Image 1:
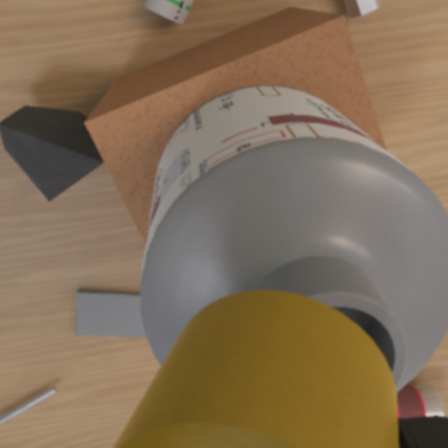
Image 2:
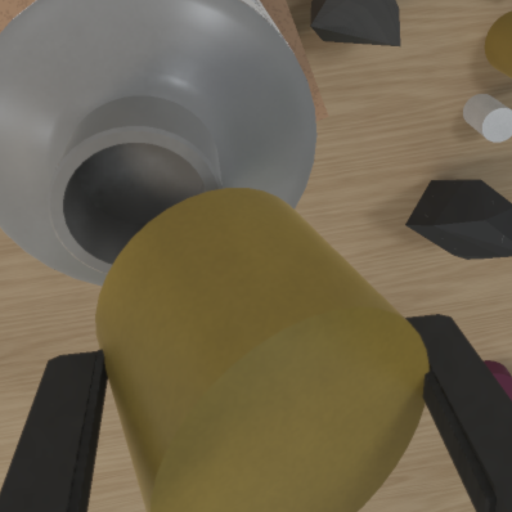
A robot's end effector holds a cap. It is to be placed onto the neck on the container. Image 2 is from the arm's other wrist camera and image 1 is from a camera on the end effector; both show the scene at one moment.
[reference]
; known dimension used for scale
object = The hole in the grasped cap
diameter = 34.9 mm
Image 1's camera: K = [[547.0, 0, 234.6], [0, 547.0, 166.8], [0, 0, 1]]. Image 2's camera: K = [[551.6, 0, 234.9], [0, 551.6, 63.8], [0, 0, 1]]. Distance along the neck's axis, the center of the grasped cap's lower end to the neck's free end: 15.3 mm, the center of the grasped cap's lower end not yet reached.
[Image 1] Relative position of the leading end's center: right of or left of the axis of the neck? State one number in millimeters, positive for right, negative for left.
-10.7
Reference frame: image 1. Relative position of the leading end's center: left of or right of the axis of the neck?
Left
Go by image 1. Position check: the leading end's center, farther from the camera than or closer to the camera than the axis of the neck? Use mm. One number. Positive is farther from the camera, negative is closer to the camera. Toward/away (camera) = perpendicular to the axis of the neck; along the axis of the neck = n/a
-11.1
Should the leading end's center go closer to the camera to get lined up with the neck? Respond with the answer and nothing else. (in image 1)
No
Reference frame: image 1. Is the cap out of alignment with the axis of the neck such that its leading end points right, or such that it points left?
Right
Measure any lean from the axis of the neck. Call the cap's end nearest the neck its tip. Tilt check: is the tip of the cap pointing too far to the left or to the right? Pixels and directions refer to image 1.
right
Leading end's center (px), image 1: (279, 389)
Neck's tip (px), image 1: (330, 364)
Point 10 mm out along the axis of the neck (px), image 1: (344, 398)
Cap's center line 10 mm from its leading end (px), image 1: (267, 433)
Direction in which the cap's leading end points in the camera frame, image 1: [0.25, -0.30, 0.92]
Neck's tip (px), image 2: (136, 207)
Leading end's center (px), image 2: (212, 291)
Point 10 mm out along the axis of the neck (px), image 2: (131, 239)
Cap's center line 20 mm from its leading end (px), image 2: (267, 383)
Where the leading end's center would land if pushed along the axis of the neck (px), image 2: (208, 237)
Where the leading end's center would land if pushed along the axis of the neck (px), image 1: (266, 336)
